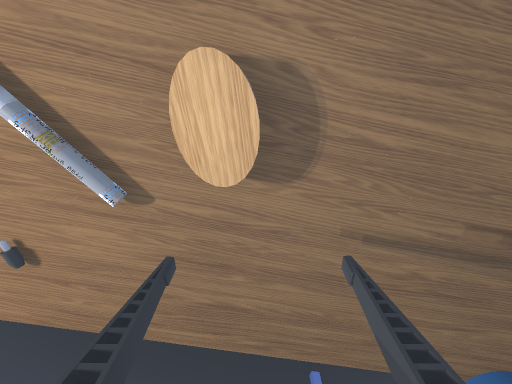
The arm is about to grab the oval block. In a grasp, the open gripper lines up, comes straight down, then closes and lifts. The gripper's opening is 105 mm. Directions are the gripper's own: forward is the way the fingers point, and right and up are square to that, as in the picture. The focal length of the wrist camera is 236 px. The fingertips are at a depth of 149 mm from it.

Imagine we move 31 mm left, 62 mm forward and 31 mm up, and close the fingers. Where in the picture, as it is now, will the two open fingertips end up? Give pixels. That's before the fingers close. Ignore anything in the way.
[156, 180] and [284, 180]

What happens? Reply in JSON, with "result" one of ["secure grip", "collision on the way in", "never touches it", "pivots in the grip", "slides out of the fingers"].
{"result": "slides out of the fingers"}

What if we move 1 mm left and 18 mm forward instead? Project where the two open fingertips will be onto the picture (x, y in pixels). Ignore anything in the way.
[181, 245] and [331, 244]

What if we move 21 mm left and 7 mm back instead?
[136, 270] and [310, 270]

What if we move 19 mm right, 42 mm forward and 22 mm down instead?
[218, 248] and [344, 248]

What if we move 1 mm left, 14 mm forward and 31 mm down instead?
[186, 282] and [328, 282]
